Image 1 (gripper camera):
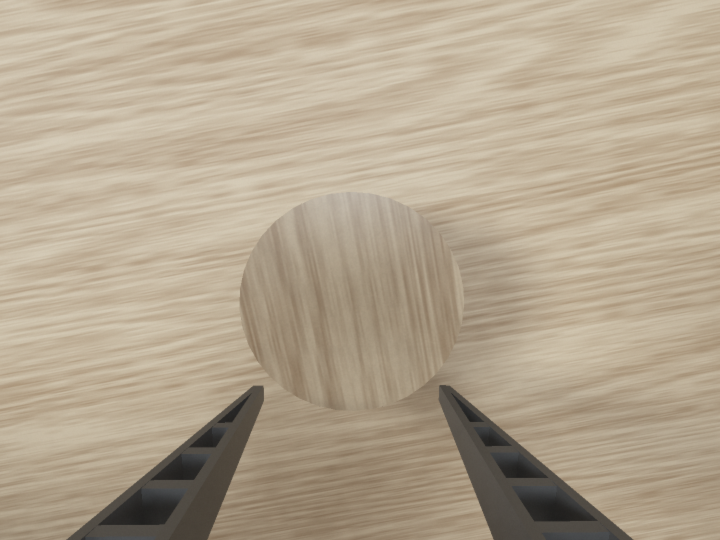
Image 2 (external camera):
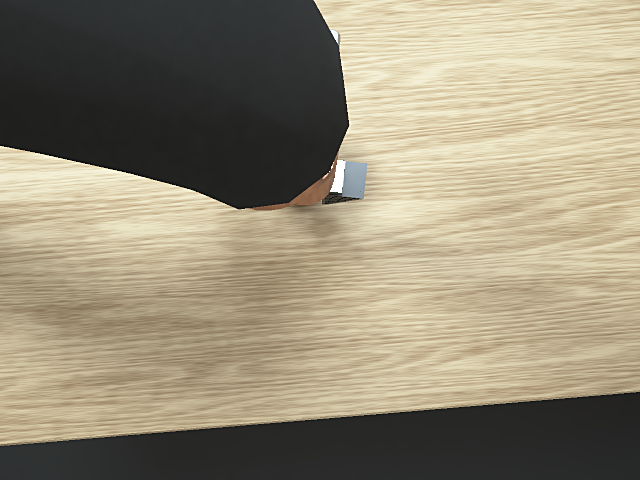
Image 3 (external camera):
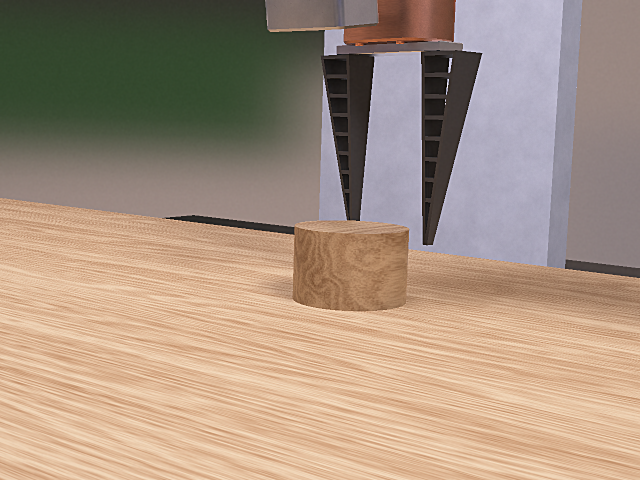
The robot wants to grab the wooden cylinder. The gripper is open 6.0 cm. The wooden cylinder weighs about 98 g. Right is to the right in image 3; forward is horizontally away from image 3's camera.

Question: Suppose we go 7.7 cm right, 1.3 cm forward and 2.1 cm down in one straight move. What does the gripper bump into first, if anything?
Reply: Nothing
